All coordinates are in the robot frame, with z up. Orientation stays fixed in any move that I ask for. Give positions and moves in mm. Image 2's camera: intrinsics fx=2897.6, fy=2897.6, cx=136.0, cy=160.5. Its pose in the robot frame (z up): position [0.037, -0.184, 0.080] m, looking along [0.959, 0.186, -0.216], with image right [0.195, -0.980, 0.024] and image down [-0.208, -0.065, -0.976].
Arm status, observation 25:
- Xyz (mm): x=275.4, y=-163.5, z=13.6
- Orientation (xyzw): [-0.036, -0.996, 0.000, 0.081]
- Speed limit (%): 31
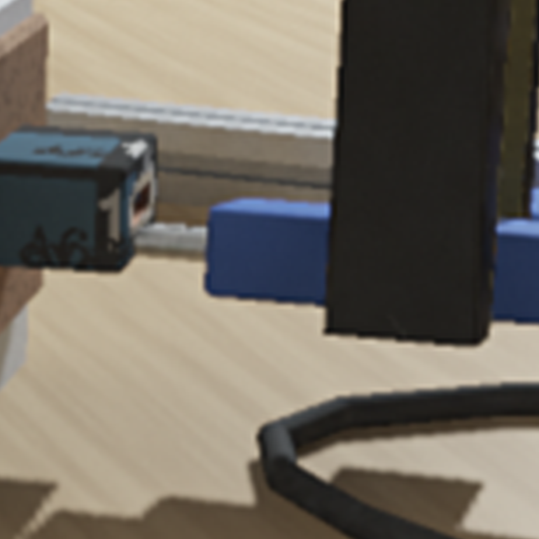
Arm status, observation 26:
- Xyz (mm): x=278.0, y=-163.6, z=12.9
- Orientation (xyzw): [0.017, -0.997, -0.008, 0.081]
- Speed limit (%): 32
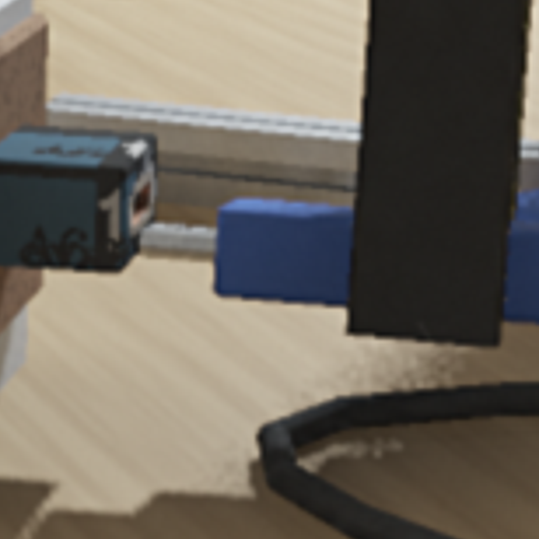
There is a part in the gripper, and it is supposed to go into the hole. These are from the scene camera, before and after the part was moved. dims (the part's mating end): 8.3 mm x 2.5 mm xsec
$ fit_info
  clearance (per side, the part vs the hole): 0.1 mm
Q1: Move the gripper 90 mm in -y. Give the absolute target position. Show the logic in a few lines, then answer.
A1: Now at x=278.0, y=-163.6, z=12.9
Move by x=0.0, y=-90.0, z=0.0
x: 278.0 + 0.0 = 278.0
y: -163.6 - 90.0 = -253.6
z: 12.9 + 0.0 = 12.9
Answer: x=278.0, y=-253.6, z=12.9
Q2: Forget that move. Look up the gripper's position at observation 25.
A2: x=275.4, y=-163.5, z=13.6
